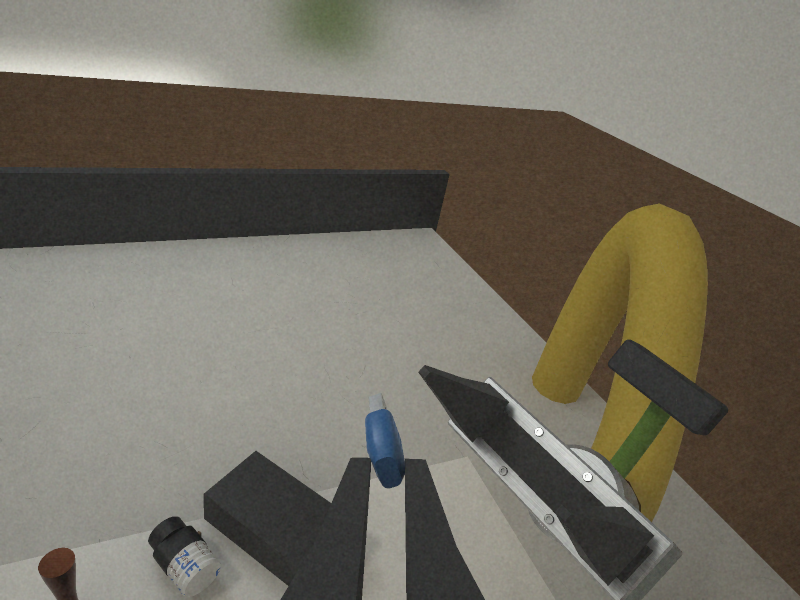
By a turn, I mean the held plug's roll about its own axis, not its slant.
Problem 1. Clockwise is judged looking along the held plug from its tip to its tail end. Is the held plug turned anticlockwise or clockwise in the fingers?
Clockwise
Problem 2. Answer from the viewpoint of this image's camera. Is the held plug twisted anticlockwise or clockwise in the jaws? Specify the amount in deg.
19 degrees anticlockwise
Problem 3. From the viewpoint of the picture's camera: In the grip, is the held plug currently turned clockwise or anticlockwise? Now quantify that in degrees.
19 degrees anticlockwise
